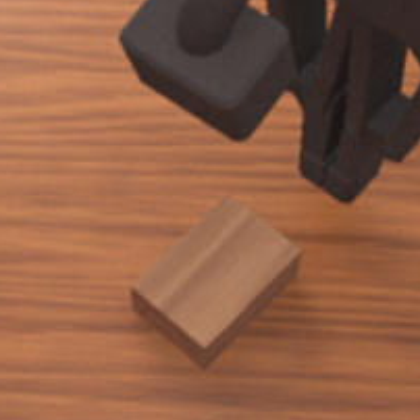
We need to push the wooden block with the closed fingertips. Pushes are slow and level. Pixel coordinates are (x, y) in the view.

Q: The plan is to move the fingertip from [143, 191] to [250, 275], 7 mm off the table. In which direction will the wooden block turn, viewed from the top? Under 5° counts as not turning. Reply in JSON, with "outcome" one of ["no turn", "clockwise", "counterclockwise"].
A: {"outcome": "clockwise"}
